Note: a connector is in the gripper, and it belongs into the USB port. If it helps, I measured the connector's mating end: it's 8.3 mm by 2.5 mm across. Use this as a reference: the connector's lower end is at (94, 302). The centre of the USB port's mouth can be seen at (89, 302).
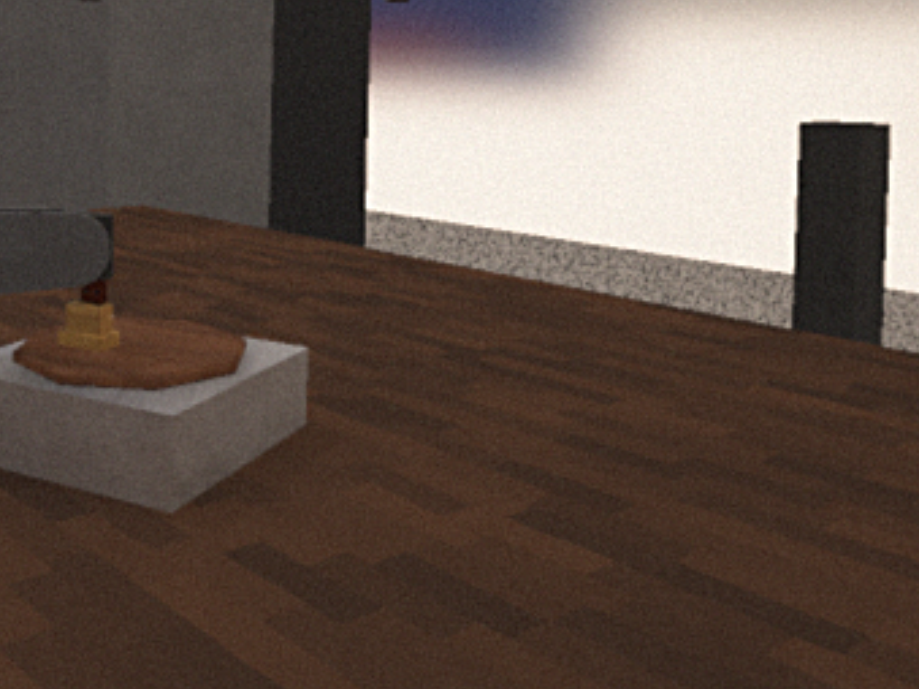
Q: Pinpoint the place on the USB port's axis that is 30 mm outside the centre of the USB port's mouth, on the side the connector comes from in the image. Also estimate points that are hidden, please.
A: (91, 195)
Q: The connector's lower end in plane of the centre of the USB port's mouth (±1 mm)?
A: yes
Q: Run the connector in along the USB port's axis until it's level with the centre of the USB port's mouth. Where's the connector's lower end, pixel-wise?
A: (94, 303)
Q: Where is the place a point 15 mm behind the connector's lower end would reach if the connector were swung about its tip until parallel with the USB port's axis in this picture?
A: (95, 248)
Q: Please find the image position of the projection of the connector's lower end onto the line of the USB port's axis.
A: (89, 301)
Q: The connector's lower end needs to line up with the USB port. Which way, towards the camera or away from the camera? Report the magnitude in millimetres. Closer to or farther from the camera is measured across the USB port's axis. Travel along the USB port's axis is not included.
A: Unclear from this view: somewhere between 11 mm towards and 4 mm away. I'd look again from closer, or from another side.
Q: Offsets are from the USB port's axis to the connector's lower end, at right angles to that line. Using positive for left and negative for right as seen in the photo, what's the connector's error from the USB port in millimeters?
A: -1 mm
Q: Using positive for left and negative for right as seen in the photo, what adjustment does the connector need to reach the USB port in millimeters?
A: +1 mm
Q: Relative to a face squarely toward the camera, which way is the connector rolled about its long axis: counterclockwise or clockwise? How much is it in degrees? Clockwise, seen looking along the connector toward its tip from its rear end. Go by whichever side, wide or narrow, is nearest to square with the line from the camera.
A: Unclear from this view: probably between 47 degrees clockwise and 5 degrees clockwise. I'd look again from closer, or from another side.
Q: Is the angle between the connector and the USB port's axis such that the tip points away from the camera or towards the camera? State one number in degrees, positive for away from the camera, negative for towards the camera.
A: 0
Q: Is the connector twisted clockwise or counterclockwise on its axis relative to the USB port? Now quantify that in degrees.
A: Can't tell exactly from this view: somewhere between 29 degrees clockwise and 13 degrees counterclockwise. I'd look again from closer, or from another side.
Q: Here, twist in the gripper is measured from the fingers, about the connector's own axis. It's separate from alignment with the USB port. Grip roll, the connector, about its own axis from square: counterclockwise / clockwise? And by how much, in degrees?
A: Can't tell exactly from this view: somewhere between 44 degrees clockwise and 2 degrees clockwise. A closer look or another angle would help.
